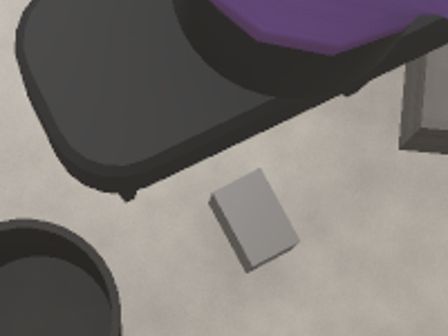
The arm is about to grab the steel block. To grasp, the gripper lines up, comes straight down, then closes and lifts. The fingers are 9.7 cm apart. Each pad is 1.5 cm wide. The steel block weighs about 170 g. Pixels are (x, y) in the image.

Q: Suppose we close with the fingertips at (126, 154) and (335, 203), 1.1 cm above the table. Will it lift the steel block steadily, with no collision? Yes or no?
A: No
